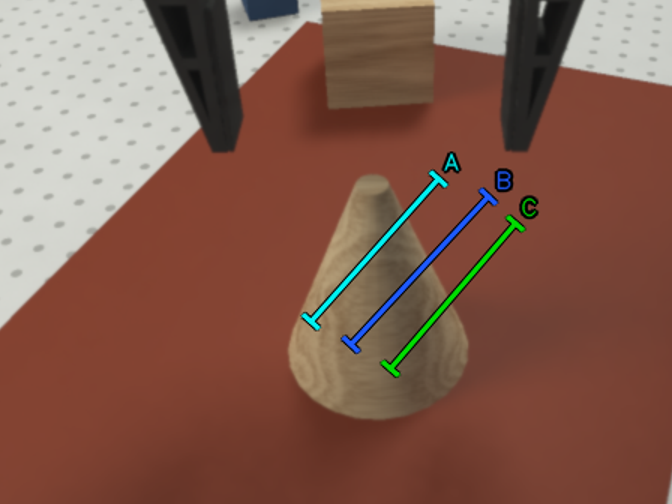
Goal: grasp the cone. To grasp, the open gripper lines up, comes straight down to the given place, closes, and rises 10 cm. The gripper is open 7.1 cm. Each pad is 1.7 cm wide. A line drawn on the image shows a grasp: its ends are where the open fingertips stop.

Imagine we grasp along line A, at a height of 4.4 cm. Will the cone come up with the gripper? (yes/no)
yes
